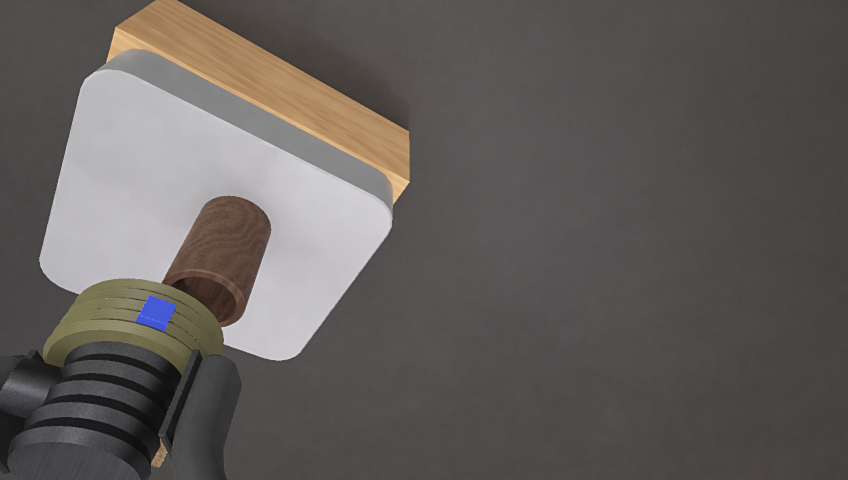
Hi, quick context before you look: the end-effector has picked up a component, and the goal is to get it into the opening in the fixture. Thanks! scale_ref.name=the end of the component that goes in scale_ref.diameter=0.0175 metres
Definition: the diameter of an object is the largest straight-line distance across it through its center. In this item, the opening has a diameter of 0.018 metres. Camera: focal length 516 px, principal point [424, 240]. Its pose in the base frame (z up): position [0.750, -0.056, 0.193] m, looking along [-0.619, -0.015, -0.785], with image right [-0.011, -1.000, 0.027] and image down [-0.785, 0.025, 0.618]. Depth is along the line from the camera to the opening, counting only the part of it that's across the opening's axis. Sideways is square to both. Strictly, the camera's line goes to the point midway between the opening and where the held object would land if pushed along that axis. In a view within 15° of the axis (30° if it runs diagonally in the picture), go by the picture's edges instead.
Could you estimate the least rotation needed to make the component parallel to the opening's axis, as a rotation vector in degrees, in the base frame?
[0, 0, 0]

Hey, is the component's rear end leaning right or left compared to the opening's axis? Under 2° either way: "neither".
neither

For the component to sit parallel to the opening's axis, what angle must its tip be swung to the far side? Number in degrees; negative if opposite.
0

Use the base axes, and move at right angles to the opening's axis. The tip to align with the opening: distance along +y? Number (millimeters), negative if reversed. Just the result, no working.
-9.4

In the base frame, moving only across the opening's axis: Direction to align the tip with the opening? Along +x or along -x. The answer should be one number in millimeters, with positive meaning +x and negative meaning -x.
-1.0

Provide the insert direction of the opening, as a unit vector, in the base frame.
[0.00, 0.00, -1.00]

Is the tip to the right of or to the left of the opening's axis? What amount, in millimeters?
8.5 mm left

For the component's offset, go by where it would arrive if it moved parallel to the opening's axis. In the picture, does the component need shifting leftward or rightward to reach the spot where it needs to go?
It needs shifting rightward.
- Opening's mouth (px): [202, 301]
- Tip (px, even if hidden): [164, 302]
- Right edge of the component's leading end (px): [188, 310]
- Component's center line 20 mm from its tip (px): [134, 362]
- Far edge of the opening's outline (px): [192, 320]
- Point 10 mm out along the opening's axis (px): [190, 328]
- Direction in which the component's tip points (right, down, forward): [-0.03, -0.62, 0.79]
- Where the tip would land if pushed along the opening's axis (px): [166, 299]
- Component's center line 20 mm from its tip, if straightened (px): [134, 362]
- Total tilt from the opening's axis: 0°
